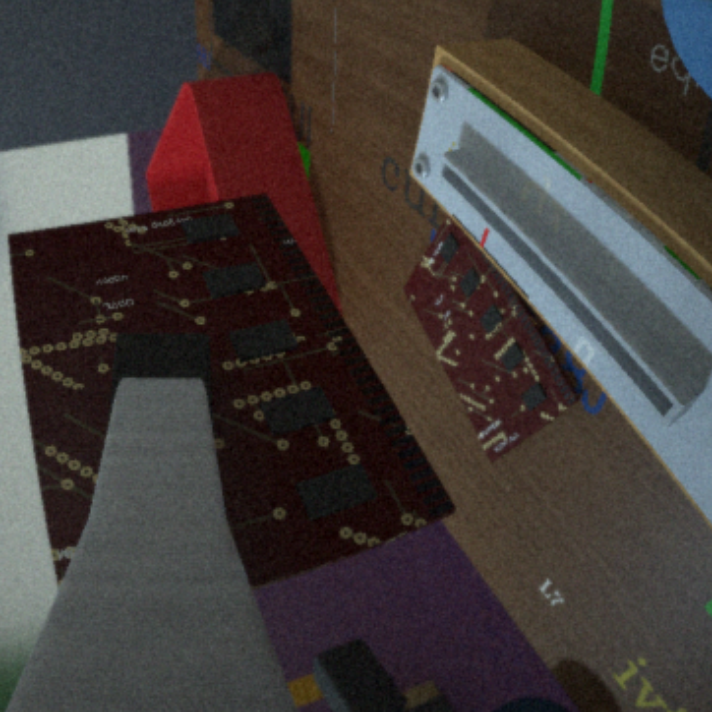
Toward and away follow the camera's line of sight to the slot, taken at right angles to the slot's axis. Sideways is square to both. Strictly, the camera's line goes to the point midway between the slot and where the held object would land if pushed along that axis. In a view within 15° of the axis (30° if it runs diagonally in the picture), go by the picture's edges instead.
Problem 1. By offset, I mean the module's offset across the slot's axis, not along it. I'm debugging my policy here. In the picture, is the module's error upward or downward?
Upward
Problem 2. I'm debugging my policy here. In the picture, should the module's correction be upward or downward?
Downward
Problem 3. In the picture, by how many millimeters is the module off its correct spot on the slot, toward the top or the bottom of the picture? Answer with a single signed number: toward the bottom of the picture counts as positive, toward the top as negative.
-2.5 mm
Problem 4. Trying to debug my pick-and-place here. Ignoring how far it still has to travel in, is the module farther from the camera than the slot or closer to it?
Farther
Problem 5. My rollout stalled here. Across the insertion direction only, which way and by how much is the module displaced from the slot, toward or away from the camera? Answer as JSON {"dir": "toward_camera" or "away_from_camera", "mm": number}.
{"dir": "away_from_camera", "mm": 1.7}
